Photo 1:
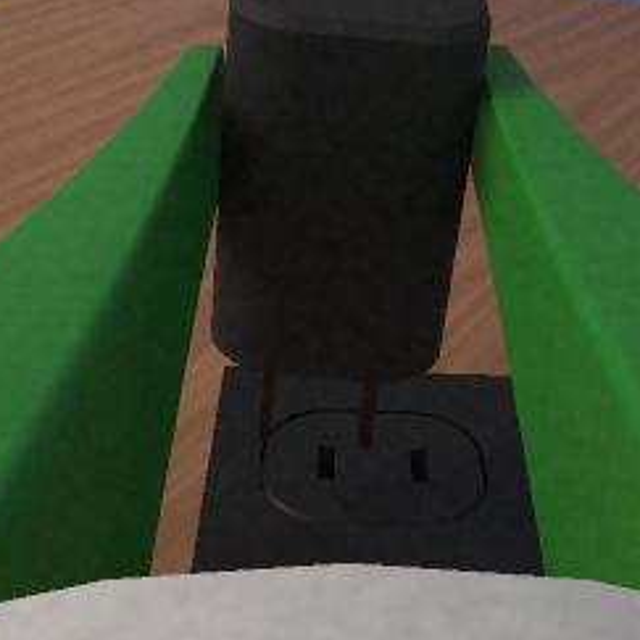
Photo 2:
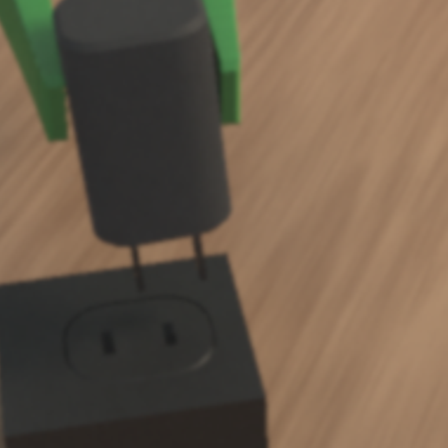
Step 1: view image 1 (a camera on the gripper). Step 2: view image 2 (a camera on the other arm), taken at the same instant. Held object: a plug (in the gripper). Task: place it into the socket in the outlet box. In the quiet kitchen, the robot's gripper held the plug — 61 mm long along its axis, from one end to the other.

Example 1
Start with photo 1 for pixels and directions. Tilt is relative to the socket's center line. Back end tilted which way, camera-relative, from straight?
Toward the camera.
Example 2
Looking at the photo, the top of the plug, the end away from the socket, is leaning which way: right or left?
right
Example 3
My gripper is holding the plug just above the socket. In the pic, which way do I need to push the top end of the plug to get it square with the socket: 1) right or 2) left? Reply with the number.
2
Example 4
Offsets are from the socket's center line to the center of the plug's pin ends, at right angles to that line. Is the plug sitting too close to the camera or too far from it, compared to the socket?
Too close
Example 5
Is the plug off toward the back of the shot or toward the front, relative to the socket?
Toward the front
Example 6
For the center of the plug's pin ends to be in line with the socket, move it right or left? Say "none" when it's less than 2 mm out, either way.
Right
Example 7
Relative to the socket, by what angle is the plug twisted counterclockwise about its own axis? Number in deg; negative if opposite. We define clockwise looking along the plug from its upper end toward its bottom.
0
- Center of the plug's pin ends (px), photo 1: (314, 428)
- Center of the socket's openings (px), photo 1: (373, 463)
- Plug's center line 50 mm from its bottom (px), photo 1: (352, 76)
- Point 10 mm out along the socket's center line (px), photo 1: (376, 401)
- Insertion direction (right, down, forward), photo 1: [-0.04, 0.93, 0.37]
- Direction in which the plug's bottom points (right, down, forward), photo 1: [-0.09, 0.89, 0.44]
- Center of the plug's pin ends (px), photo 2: (170, 278)
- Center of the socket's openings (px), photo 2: (139, 338)
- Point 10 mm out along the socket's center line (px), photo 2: (135, 301)
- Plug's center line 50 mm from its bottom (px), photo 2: (136, 61)
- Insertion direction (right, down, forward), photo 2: [0.02, 0.77, 0.64]
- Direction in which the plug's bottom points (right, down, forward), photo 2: [0.09, 0.80, 0.59]
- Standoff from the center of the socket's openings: 10 mm
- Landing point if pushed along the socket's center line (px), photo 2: (173, 314)
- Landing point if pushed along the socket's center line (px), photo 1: (312, 490)
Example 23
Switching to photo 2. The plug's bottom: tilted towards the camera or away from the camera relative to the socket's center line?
Towards
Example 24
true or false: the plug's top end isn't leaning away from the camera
false
